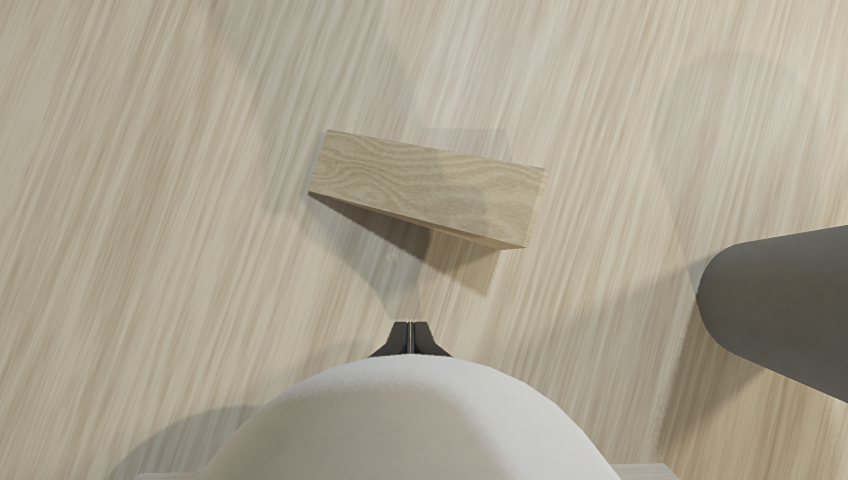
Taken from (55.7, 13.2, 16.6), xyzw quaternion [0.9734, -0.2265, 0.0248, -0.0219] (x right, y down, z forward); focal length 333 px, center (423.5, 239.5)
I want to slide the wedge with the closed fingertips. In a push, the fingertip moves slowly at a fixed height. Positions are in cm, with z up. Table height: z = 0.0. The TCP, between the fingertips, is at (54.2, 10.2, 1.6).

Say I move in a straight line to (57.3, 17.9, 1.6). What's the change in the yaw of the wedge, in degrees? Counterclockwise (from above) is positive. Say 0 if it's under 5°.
-40

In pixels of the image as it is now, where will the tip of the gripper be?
(396, 151)

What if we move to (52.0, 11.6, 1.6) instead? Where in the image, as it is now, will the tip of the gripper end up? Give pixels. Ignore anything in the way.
(351, 328)

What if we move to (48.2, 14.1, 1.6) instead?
(249, 315)

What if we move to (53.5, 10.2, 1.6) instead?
(397, 342)
